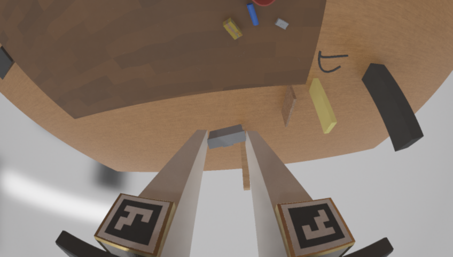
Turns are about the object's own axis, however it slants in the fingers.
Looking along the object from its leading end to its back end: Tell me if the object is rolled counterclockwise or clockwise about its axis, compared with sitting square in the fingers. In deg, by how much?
Clockwise, 15 degrees
